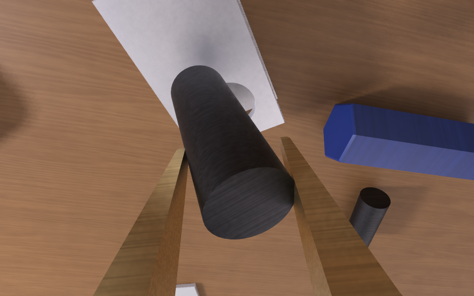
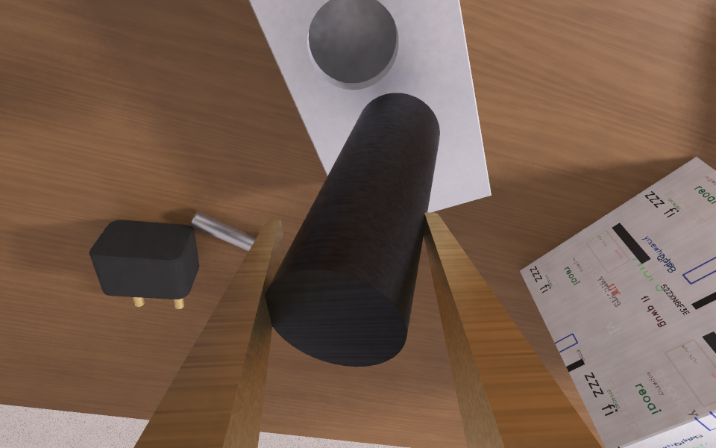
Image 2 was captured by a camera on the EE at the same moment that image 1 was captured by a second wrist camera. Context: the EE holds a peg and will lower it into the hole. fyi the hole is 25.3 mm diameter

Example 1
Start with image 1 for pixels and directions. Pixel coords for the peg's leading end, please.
(199, 92)
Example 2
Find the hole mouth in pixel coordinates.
(230, 106)
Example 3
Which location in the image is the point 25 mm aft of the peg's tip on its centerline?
(212, 122)
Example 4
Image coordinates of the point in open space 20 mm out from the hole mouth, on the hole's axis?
(231, 128)
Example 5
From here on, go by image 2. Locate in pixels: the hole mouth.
(353, 44)
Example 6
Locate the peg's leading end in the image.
(397, 133)
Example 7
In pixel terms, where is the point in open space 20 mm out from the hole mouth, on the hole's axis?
(355, 68)
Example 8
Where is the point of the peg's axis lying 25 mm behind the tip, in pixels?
(380, 183)
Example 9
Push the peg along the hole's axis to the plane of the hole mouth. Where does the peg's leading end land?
(390, 106)
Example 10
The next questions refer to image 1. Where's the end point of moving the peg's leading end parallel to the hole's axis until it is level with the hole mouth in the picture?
(201, 74)
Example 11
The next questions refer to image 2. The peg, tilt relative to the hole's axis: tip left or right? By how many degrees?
15° right
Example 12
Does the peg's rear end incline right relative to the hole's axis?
No
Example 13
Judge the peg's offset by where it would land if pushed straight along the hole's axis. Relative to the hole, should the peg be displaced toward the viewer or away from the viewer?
Toward the viewer
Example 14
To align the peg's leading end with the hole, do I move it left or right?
Left
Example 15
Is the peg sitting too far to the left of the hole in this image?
No
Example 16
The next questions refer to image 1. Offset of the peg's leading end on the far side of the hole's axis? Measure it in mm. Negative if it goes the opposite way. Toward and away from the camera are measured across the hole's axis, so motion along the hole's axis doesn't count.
-15.7
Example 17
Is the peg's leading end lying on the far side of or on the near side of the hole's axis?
Near side
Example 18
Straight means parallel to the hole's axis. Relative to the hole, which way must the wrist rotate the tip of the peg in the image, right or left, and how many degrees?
Right, 15 degrees
